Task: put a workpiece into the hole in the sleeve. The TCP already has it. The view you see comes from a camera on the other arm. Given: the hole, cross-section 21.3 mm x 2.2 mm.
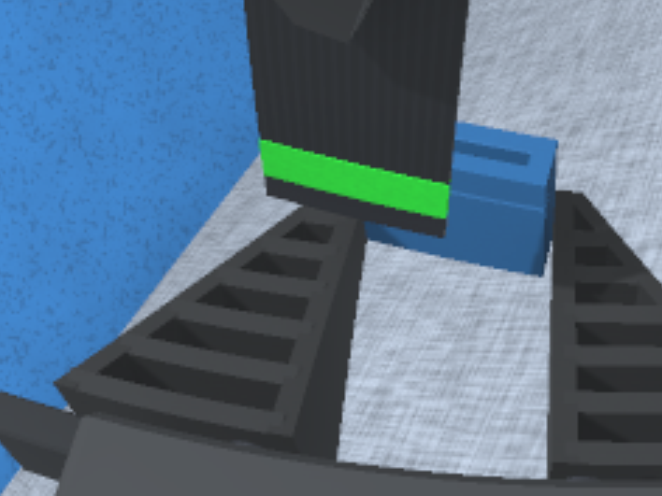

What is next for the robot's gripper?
Tilt the workpiece's back end 6 degrees to the left and 2 degrees away from the viewer, pivoting on its tip. Roll it 4 degrees clockwise, as seen from its back end. Move the workpiece 12.9 mm to the right and 19.7 mm away from the viewer. Then guide it straight in.
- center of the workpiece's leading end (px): (355, 214)
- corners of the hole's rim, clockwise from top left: (380, 122), (530, 152), (527, 164), (375, 133)
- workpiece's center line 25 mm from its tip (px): (351, 61)
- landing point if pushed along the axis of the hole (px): (369, 274)
